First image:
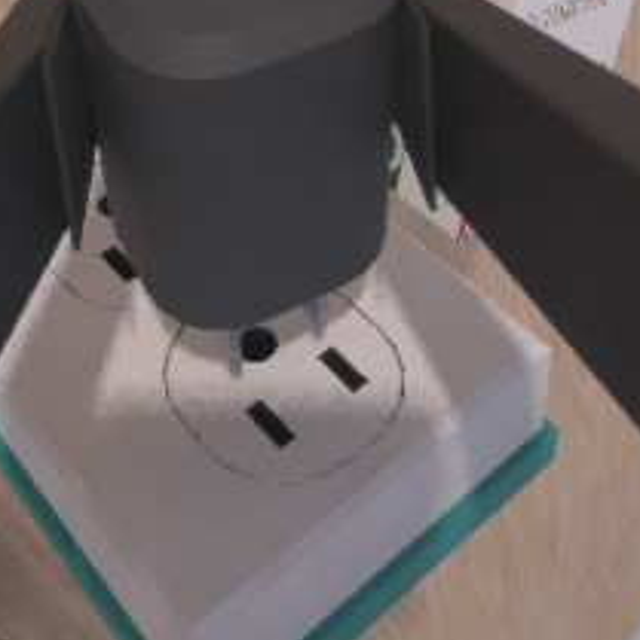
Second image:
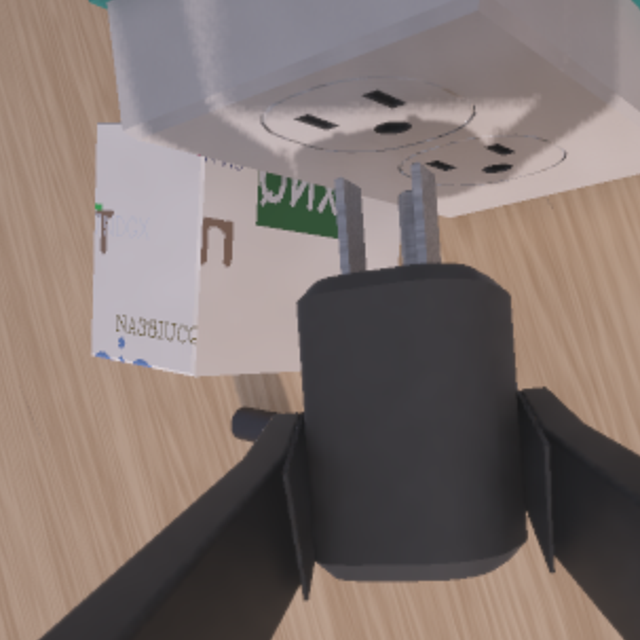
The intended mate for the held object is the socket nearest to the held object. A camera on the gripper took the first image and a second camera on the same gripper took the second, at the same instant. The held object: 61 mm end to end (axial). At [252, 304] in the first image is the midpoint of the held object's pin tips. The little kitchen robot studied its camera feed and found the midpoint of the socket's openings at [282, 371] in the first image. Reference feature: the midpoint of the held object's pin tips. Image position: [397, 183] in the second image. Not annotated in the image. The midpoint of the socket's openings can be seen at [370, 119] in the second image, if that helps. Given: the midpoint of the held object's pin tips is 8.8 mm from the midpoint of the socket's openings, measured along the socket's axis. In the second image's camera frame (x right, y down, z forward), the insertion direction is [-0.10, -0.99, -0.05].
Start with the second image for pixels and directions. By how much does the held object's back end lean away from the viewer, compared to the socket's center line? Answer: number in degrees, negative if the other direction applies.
-3.0
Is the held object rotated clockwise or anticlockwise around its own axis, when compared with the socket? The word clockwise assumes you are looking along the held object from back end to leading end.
Clockwise
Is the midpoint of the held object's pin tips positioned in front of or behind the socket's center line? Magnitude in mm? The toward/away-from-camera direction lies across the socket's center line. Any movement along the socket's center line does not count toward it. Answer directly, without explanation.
4.9 mm behind
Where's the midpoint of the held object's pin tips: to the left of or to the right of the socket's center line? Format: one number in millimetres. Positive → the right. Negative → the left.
3.2
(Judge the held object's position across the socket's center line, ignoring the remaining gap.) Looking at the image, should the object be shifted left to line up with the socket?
Yes
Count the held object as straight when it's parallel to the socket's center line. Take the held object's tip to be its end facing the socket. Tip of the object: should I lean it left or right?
Left.
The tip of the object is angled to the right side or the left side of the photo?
It is angled to the right side.
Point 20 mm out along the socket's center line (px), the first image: [273, 275]
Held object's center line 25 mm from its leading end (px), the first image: [244, 181]
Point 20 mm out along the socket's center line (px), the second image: [384, 250]
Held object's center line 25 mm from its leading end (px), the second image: [408, 339]
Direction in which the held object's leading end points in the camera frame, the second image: [-0.07, -1.00, 0.00]
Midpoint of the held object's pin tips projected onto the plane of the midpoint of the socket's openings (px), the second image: [392, 127]
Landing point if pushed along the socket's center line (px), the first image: [256, 344]
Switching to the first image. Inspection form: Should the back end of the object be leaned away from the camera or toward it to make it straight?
The back end should be leaned 3.0° away from the camera.
